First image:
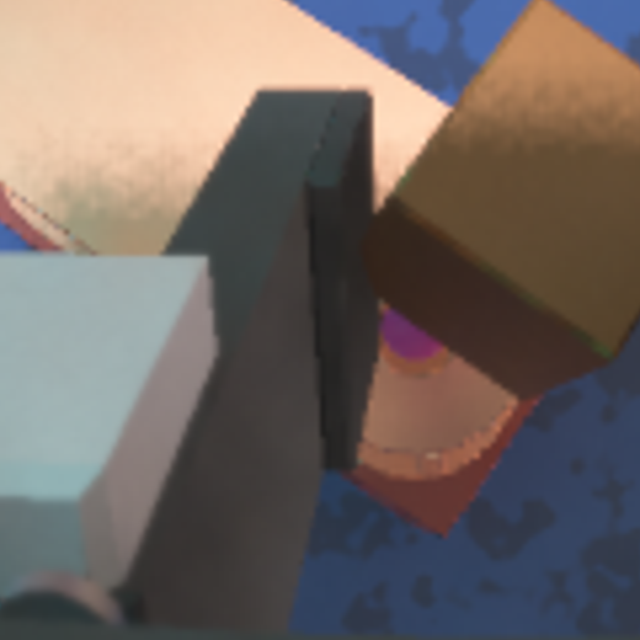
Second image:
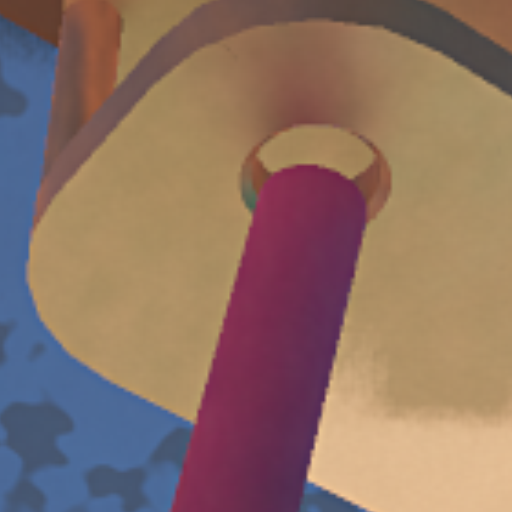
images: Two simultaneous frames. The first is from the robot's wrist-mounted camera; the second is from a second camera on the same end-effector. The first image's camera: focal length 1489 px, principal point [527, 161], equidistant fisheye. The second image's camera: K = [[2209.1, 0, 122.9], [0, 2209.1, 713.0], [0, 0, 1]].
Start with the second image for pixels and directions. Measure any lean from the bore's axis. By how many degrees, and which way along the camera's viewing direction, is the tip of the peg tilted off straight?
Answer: 3° away from the camera
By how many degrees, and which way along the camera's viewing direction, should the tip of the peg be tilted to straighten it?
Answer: 3° toward the camera
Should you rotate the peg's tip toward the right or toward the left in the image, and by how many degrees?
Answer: Toward the left, 8°
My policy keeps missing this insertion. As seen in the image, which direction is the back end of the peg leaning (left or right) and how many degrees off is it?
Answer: Left, 8 degrees
